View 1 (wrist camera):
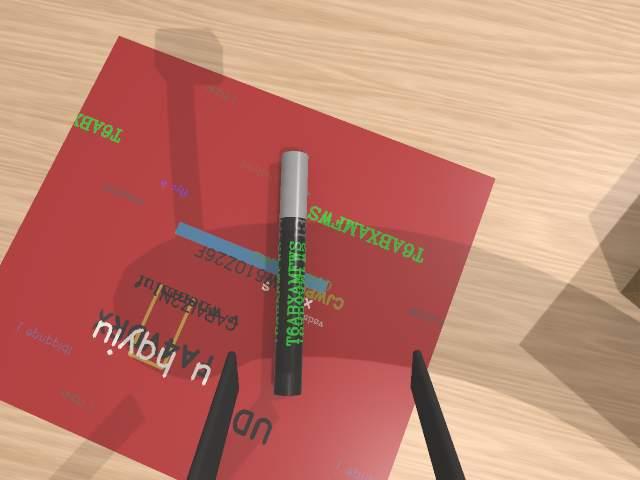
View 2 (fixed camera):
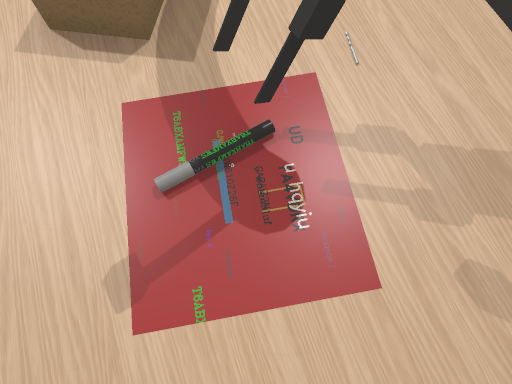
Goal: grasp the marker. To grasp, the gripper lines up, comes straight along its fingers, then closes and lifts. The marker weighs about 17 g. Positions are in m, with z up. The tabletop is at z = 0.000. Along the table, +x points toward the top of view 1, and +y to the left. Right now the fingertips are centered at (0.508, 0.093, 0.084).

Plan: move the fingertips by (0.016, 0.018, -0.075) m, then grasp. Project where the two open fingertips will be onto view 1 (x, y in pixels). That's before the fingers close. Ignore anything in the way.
(231, 324) and (353, 323)

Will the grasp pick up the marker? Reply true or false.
true
